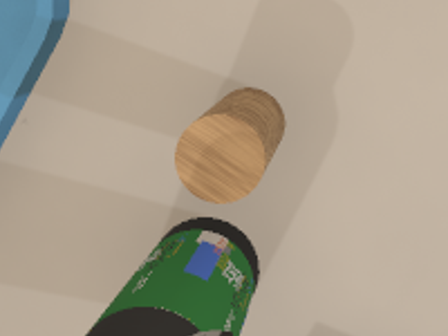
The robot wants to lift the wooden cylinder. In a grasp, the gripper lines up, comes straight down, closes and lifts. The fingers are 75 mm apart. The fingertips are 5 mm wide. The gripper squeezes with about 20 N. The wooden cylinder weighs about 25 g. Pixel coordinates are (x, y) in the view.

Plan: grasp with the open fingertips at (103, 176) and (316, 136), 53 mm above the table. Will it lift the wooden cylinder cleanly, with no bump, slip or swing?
Yes.
